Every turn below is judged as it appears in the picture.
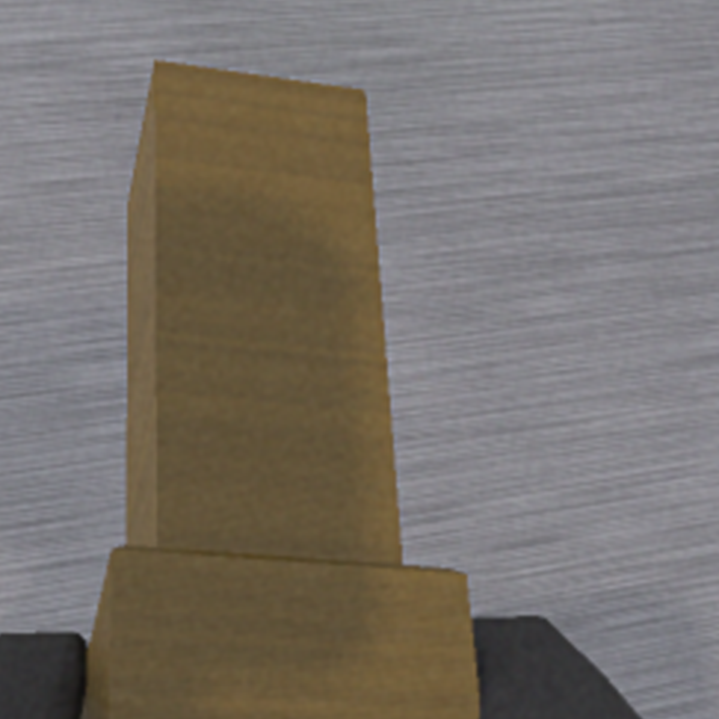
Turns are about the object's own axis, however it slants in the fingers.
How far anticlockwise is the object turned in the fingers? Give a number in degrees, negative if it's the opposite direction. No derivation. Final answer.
-11.8
